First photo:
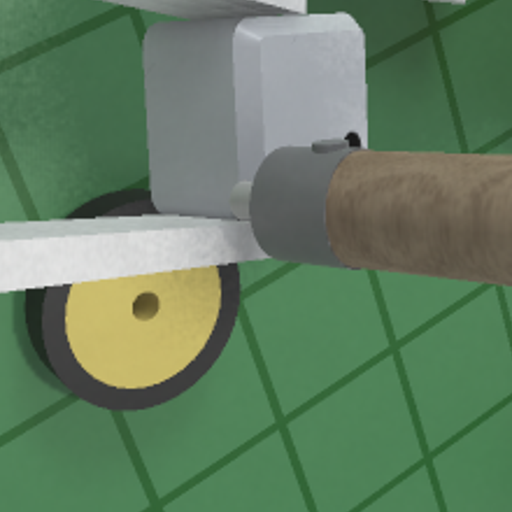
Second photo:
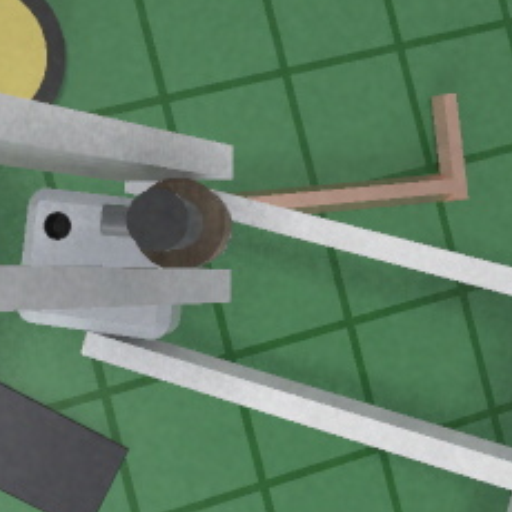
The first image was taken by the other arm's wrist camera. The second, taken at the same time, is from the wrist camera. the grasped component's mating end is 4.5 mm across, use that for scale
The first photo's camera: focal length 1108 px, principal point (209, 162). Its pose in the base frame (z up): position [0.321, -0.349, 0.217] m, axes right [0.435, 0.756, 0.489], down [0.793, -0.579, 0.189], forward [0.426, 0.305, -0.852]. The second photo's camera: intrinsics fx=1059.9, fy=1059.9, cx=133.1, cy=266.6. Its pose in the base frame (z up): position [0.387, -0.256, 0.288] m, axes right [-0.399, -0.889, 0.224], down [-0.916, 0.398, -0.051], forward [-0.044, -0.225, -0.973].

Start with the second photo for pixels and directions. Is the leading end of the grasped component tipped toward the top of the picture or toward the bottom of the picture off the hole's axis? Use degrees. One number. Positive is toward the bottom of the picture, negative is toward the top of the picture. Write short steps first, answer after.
Leading end at (197, 227)
50 mm back along its center line: (175, 223)
If it were straight, that would be at (151, 216)
The difference has a component of 7.4 px toward the bottom of the picture
At about 7.84 px/mm, that's 7.4 / 7.84 = 0.9 mm
Its back end leans asin(0.9 / 50) = 1° that way, so its leading end points toward the top of the picture
So: -1

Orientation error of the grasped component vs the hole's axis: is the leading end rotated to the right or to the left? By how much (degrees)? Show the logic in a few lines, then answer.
Leading end at (197, 227)
50 mm back along its center line: (175, 223)
If it were straight, that would be at (151, 216)
The difference has a component of 24.1 px to the right
At about 7.75 px/mm, that's 24.1 / 7.75 = 3.1 mm
Its back end leans asin(3.1 / 50) = 4° that way, so its leading end points to the left
So: left, 4°
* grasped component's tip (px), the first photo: (241, 200)
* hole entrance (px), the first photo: (352, 150)
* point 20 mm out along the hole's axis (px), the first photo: (495, 155)
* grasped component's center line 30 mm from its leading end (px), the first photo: (478, 217)
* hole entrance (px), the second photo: (57, 225)
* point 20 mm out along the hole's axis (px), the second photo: (26, 222)
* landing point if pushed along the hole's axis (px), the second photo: (197, 227)
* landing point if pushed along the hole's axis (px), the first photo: (239, 199)
